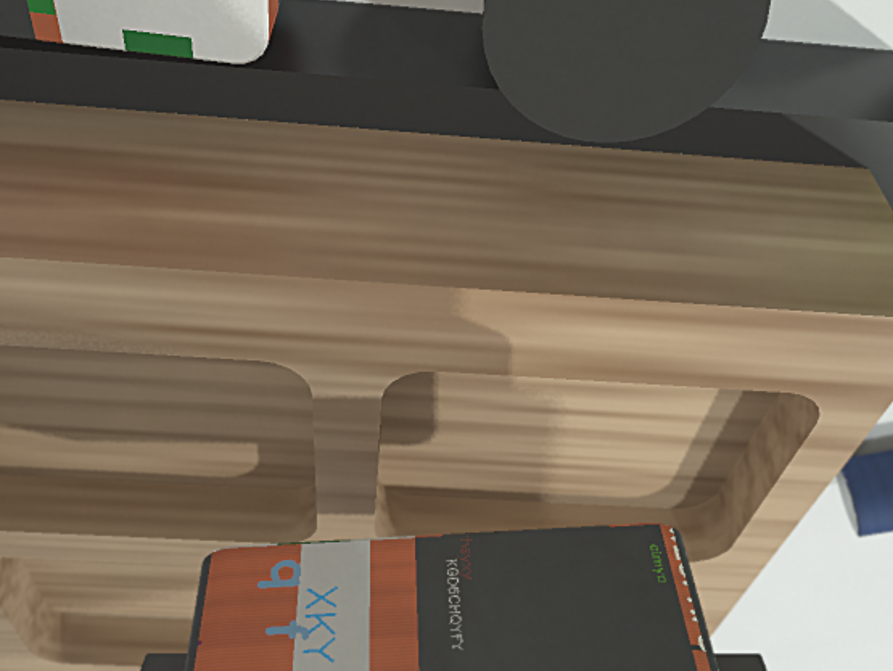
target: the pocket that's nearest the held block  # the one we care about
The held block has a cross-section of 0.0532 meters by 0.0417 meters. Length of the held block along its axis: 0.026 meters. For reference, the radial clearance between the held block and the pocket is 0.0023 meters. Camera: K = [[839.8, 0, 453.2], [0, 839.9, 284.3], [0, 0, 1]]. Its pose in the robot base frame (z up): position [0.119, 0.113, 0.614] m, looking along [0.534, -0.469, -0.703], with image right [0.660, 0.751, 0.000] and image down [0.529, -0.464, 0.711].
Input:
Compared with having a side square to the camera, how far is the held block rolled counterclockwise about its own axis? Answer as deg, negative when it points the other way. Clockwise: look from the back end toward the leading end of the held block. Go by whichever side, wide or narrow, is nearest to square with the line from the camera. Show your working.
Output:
Across its leading end, its midline runs from x=235, y=627 to x=651, y=603
Square to the camera, that would run from x=236, y=629 to x=651, y=601
So it's rolled about 1° clockwise
So: -1

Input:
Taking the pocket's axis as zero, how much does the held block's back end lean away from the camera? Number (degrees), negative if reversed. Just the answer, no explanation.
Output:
0

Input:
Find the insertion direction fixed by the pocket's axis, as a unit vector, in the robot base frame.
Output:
[0.00, 0.00, -1.00]

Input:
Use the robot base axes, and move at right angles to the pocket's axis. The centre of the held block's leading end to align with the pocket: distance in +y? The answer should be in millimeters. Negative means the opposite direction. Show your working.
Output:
Move right ≈ 18.6 mm, along [0.60, 0.80, 0.00]
Move away from the camera ≈ 3.9 mm, along [0.80, -0.60, 0.00]
y: 18.6 × 0.8 + 3.9 × -0.6 = 12.5 mm
So: 12.5

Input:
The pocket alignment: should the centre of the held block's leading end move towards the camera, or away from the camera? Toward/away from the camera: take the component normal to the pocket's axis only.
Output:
away

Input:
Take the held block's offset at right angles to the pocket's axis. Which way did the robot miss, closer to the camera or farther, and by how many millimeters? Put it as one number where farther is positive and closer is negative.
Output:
-3.9 mm

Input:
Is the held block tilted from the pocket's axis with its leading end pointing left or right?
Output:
left

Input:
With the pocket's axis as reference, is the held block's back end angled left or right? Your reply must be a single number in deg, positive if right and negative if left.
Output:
3

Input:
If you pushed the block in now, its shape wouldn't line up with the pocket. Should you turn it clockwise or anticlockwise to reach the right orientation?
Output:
Turn it clockwise.

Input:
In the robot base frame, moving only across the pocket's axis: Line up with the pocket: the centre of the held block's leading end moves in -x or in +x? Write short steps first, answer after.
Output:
Move right ≈ 18.6 mm, along [0.60, 0.80, 0.00]
Move away from the camera ≈ 3.9 mm, along [0.80, -0.60, 0.00]
x: 18.6 × 0.6 + 3.9 × 0.8 = 14.3 mm
So: +x
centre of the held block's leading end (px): x=445, y=615
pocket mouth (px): x=577, y=480
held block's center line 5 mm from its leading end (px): x=447, y=655
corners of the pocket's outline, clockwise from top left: x=383, y=368, x=835, y=395, x=720, y=564, x=373, y=548
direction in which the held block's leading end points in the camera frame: [-0.06, -0.70, 0.71]
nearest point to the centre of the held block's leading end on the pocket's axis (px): x=593, y=623
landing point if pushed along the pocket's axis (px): x=446, y=471
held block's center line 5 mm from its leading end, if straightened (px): x=445, y=656
